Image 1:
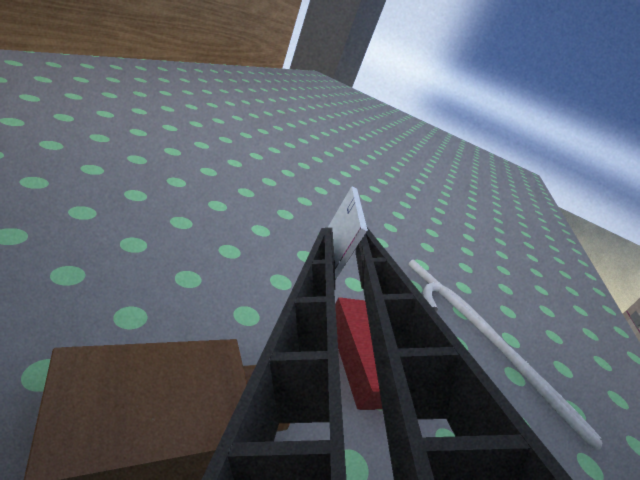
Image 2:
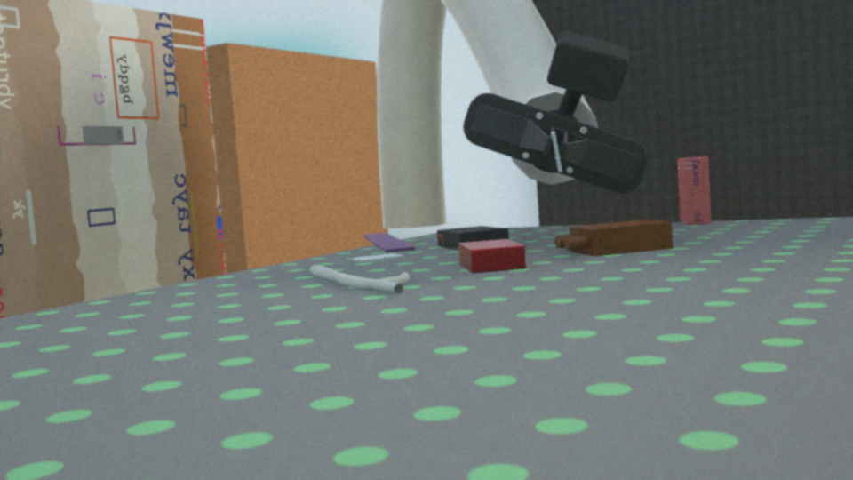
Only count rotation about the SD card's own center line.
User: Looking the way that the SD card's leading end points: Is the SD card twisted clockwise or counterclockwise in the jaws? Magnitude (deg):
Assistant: Clockwise, 29 deg
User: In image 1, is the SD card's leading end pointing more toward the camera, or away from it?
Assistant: Away
